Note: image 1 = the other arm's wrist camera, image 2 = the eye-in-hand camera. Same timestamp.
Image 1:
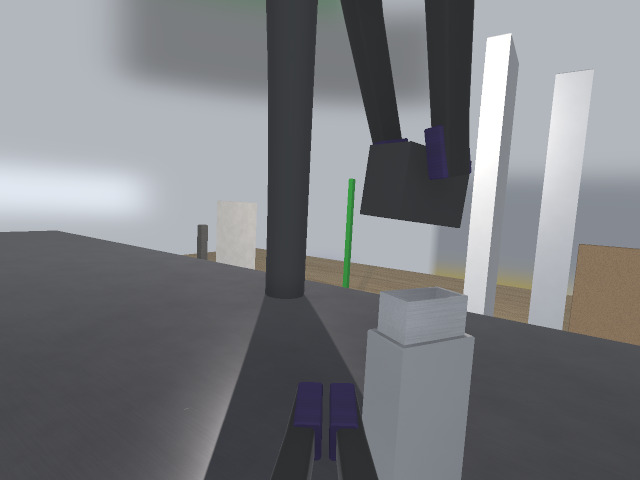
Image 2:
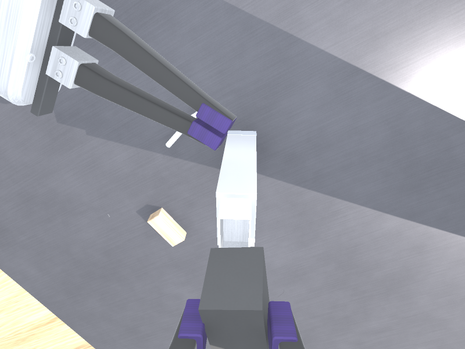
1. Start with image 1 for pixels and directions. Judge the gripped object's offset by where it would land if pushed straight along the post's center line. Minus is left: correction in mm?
8.0 mm
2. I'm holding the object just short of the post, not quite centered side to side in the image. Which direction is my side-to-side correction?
Rightward.
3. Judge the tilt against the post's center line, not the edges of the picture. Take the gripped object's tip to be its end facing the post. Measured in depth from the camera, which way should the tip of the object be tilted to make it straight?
Away from the camera
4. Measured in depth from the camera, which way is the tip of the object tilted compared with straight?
Toward the camera
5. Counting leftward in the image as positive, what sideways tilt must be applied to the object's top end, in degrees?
5°
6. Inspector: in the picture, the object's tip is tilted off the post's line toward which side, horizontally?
Left
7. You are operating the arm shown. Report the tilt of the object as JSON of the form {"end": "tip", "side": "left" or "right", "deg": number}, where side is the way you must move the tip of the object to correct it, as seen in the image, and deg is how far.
{"end": "tip", "side": "right", "deg": 5}
